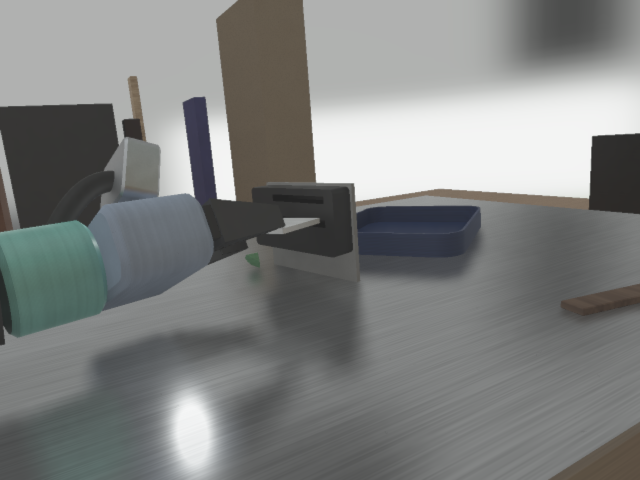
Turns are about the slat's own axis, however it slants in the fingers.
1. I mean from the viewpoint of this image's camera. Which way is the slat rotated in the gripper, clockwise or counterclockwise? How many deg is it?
22° clockwise
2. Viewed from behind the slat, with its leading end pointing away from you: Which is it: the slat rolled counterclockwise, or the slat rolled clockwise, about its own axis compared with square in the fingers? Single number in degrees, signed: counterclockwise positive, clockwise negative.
-22
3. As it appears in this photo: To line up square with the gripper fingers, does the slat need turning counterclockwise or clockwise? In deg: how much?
22° counterclockwise
